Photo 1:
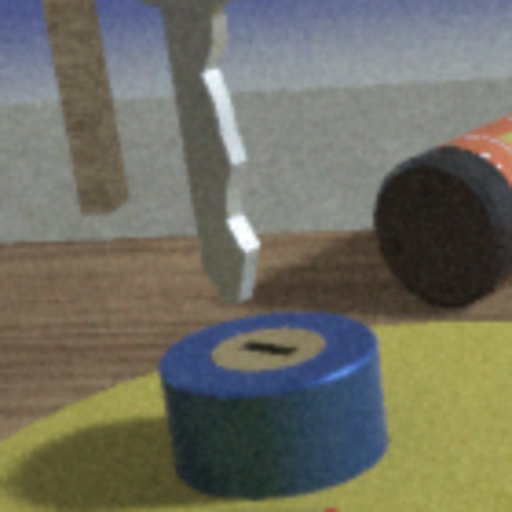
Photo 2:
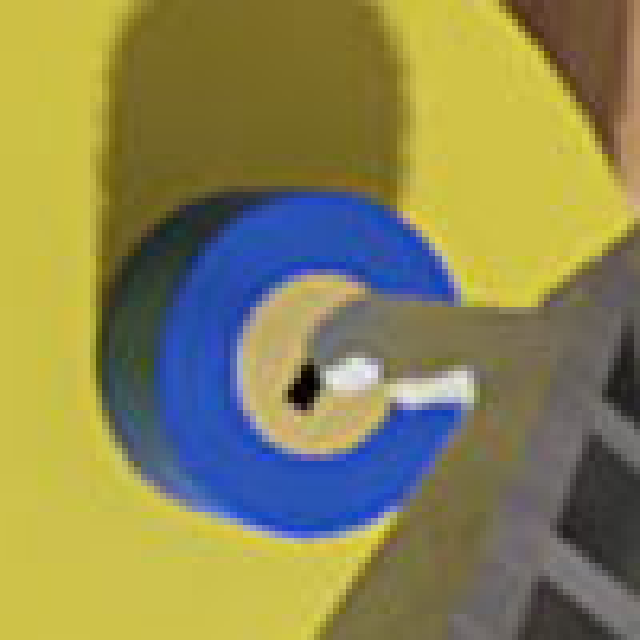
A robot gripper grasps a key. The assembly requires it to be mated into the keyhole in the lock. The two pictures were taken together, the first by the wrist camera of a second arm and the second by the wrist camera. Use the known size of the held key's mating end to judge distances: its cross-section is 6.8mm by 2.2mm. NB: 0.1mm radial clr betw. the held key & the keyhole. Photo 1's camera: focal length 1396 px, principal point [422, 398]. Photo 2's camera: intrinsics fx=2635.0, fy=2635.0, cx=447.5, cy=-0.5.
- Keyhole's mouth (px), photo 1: [268, 348]
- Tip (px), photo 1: [237, 298]
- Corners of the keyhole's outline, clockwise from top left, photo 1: [237, 348], [250, 341], [299, 349], [287, 356]
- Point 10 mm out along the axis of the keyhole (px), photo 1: [256, 264]
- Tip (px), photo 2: [322, 341]
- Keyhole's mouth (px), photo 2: [319, 364]
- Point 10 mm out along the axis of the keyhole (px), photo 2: [380, 374]
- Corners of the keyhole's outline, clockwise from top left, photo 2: [331, 313], [356, 331], [307, 416], [281, 398]
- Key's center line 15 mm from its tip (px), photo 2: [419, 354]
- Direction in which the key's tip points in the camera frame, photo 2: [-0.45, 0.06, 0.89]
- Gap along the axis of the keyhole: 7.3 mm
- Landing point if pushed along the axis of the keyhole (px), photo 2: [279, 335]
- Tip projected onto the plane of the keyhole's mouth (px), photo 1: [246, 360]
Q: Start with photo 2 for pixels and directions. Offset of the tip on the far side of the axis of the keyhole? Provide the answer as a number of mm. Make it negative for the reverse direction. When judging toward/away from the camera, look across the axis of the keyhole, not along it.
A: -3.4
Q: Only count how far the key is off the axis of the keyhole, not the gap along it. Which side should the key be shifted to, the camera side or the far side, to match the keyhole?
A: The far side, 3.4 mm.
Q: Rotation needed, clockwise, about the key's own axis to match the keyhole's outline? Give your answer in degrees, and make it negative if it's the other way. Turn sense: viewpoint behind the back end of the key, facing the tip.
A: -3
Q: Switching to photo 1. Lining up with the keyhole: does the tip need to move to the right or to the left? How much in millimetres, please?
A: 2.5 mm right
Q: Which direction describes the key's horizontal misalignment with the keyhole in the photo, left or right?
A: Left
